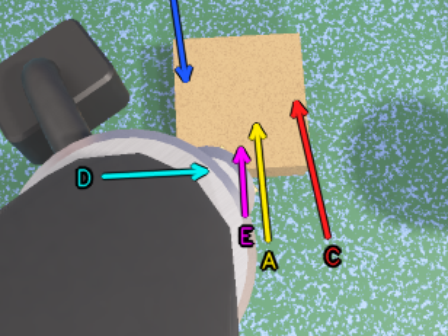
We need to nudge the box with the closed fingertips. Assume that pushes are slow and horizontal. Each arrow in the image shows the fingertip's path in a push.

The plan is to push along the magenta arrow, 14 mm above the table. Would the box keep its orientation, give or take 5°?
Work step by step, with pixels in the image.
The push goes from [245, 215] to [240, 149].
In the image, it goes mostly up.
The center of mass is at [239, 108].
The push's line passes through the center of mass.
Pushing up, through the center of mass, slides it with almost no turn.
Answer: Yes
